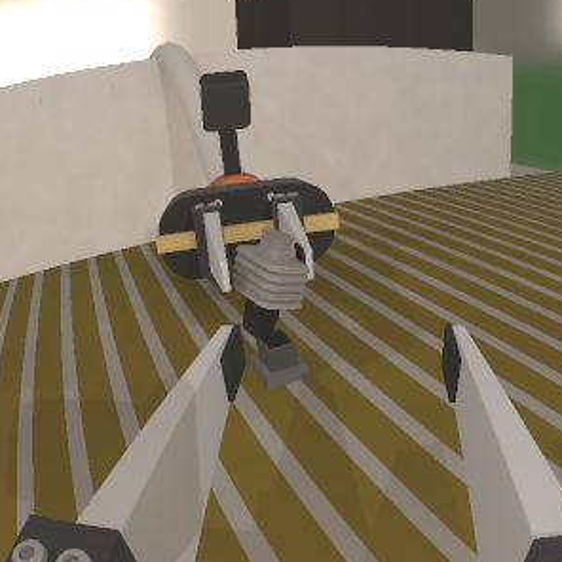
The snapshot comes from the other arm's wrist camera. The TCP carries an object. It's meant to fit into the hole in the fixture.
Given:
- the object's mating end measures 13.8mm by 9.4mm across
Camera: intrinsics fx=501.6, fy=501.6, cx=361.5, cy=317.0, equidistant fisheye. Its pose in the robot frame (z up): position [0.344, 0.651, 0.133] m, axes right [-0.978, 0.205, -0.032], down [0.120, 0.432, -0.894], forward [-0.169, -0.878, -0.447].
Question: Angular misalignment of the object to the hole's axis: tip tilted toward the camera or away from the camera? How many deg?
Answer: Toward, 4°
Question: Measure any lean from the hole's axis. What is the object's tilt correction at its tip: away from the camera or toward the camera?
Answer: The tip needs 4° away from the camera.
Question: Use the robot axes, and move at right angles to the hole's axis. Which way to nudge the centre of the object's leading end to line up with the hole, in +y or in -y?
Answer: +y
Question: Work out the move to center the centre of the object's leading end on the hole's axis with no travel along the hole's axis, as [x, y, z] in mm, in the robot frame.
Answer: [-8.3, 3.0, 0.0]
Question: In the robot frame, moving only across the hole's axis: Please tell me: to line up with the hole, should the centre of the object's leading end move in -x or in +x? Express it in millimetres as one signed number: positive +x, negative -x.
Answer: -8.3
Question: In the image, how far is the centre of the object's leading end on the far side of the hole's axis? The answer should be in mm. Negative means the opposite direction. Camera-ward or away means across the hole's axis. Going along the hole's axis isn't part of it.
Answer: +3.2
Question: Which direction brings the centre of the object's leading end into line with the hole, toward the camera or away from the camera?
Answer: Toward
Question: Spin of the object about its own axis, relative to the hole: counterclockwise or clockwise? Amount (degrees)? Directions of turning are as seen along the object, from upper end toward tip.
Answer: Unclear from this view: probably between 1° counterclockwise and 33° counterclockwise. A closer look or another angle would help.
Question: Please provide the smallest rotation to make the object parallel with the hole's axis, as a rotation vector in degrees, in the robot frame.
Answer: [-5, 18, 0]
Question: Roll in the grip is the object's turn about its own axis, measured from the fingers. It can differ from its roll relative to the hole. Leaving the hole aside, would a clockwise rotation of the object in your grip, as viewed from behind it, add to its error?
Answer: No
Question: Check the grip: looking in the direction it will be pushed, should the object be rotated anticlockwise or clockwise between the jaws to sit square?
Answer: It should be rotated clockwise between the jaws.
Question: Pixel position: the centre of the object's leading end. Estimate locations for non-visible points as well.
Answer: (256, 332)
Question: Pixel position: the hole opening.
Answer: (274, 338)
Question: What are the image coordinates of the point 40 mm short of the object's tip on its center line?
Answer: (273, 253)
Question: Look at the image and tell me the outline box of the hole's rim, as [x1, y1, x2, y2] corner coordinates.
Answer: [260, 330, 289, 347]
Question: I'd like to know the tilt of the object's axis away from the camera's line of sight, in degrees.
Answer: 68°
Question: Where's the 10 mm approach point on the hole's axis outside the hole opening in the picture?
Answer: (272, 320)
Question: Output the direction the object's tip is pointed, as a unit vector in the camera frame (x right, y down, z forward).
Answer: [-0.25, 0.92, 0.30]
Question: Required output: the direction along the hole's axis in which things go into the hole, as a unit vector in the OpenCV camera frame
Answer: [0.03, 0.89, 0.45]
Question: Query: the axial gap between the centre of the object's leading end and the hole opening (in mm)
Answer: 2.9 mm
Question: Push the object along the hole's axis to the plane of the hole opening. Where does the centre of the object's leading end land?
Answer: (257, 338)
